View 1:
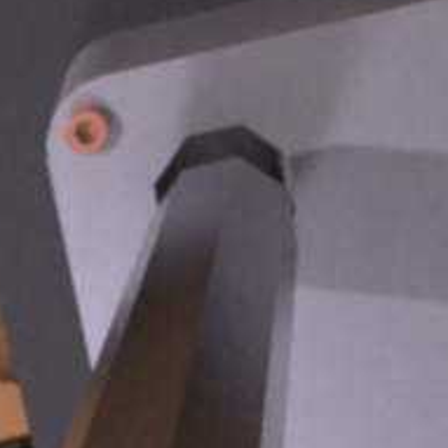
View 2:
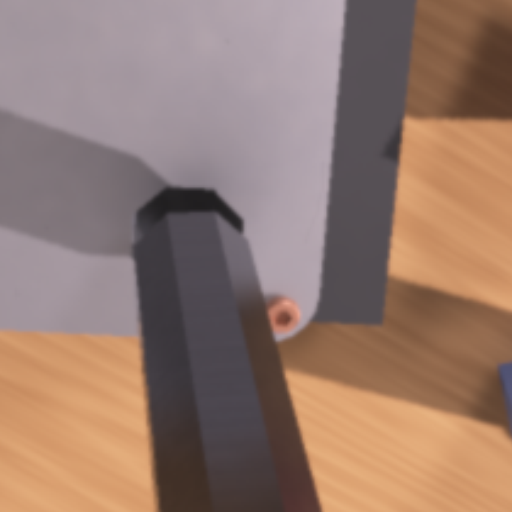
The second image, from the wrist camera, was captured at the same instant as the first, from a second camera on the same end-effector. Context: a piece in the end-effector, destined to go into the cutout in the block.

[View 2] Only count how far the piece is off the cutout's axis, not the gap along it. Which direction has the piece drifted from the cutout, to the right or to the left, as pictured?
It has drifted to the right.
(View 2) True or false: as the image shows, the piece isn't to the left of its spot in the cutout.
True
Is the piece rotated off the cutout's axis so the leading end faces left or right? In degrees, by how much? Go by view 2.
left, 6°
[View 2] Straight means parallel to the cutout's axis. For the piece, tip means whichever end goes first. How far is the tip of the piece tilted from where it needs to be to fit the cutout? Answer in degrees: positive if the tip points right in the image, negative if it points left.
-6°
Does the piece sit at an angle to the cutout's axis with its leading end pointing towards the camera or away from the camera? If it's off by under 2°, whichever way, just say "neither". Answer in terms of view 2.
neither
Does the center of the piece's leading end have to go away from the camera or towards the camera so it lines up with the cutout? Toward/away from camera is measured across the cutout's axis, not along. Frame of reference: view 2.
away
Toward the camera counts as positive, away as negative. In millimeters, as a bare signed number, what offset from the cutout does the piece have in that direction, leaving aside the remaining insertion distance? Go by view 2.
1.2
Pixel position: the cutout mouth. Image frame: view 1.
(224, 199)
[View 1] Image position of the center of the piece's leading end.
(223, 233)
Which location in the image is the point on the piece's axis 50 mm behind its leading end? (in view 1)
(186, 402)
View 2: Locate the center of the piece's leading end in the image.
(191, 264)
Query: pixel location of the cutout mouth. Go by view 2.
(187, 238)
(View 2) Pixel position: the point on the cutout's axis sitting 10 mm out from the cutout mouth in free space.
(185, 271)
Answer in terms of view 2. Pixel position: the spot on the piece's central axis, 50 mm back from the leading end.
(233, 500)
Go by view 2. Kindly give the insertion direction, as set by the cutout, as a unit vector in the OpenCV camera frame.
[0.00, -0.28, 0.96]
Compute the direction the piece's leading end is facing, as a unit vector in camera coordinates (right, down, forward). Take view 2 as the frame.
[-0.11, -0.28, 0.95]
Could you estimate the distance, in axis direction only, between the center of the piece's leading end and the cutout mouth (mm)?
10.1 mm
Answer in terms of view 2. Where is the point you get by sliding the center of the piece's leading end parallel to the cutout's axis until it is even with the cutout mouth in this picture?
(192, 231)
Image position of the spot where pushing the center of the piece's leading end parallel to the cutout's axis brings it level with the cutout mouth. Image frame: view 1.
(220, 210)
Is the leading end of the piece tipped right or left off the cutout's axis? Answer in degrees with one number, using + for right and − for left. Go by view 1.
6
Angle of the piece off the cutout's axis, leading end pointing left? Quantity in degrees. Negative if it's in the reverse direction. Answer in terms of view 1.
-6
